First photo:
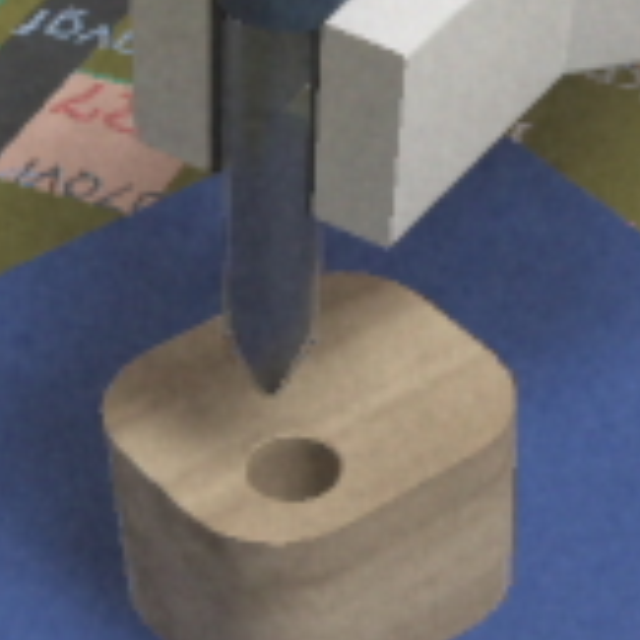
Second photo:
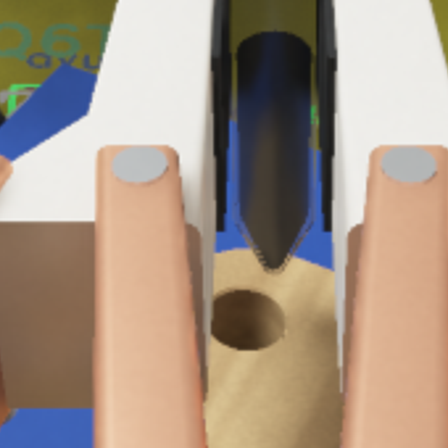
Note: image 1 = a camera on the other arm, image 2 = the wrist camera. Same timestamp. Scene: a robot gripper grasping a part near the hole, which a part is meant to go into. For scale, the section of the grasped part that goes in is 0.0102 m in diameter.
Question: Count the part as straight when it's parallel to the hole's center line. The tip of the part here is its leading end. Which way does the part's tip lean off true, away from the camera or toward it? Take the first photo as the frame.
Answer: Away
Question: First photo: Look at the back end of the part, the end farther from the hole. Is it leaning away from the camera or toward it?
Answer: Toward it
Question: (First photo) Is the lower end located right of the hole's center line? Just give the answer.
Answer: no
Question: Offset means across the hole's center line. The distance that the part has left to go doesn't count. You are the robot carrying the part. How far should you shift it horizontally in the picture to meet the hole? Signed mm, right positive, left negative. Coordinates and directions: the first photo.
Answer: +2.2 mm
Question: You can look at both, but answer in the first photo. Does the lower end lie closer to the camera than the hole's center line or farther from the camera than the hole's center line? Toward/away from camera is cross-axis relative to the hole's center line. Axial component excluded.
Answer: farther
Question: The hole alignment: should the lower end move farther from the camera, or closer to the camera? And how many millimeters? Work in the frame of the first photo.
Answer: closer, 1.8 mm
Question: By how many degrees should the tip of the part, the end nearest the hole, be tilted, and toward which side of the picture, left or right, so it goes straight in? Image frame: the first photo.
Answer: 5° to the right
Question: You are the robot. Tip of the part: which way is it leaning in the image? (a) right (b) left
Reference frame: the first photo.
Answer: b
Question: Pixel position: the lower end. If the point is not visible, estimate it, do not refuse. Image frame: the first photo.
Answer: (268, 391)
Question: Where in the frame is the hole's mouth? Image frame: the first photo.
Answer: (293, 466)
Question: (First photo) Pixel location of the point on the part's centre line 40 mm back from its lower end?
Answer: (277, 88)
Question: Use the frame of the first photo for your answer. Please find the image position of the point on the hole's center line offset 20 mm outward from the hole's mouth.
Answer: (283, 327)
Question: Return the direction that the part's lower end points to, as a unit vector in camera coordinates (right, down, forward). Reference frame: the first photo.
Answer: [-0.12, 0.60, 0.79]
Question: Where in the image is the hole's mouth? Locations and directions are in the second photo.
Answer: (246, 317)
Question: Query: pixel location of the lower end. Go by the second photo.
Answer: (274, 267)
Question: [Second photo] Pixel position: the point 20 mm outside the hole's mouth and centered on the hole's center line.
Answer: (259, 204)
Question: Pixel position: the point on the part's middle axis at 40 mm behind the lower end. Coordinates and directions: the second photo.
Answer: (274, 11)
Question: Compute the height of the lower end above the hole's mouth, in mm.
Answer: 9.7 mm
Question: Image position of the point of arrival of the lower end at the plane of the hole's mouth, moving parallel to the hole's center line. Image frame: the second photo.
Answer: (267, 320)
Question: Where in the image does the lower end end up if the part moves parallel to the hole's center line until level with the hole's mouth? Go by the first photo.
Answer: (273, 456)
